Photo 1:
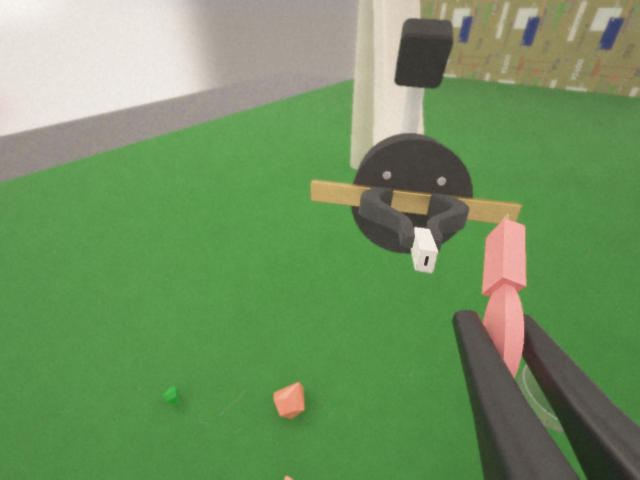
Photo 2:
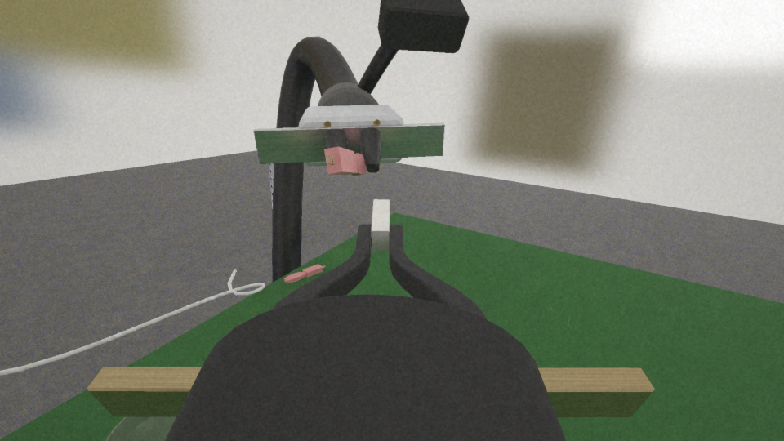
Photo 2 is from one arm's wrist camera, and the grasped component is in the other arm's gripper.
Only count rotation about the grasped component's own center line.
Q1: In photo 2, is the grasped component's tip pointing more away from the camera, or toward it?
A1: toward

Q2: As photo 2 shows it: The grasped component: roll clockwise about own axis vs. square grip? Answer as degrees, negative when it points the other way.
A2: -5
